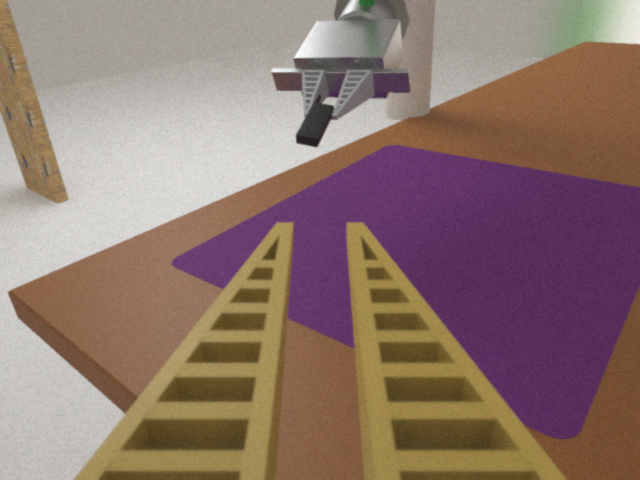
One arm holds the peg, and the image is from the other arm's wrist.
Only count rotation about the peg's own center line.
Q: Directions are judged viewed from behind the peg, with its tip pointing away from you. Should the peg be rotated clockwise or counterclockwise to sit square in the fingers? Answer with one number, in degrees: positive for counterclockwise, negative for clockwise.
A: -10
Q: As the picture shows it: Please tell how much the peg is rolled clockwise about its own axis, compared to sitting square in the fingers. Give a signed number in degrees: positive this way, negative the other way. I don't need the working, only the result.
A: 10
